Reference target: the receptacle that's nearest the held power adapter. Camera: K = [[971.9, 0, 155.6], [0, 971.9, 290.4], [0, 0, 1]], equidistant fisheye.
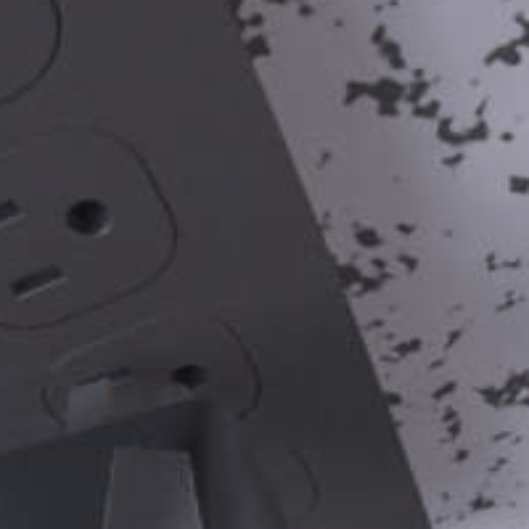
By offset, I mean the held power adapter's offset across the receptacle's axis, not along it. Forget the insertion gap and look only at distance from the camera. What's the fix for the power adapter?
Move it away from the camera.
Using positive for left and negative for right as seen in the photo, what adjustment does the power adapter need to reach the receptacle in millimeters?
-2 mm
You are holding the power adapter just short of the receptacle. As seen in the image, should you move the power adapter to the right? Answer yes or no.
Yes
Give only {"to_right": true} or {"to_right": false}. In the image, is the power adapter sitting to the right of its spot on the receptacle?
{"to_right": false}
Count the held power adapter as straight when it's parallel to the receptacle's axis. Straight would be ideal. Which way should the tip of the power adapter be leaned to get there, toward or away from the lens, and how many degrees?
Toward the lens, 6°
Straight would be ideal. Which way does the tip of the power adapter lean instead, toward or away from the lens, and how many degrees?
Away from the lens, 6°
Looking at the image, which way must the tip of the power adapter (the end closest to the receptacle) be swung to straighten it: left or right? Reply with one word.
left
